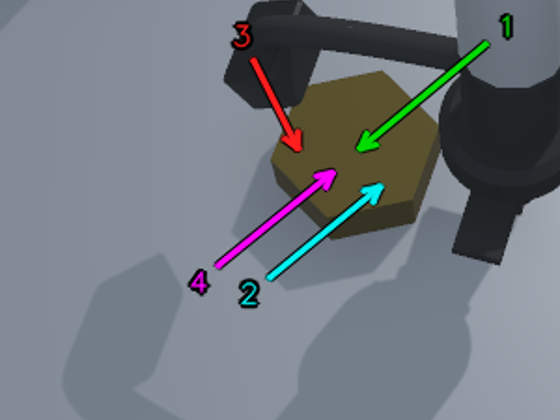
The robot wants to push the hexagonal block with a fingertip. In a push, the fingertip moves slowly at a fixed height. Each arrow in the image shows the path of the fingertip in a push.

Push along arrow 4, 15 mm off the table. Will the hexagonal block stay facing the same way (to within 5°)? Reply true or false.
true
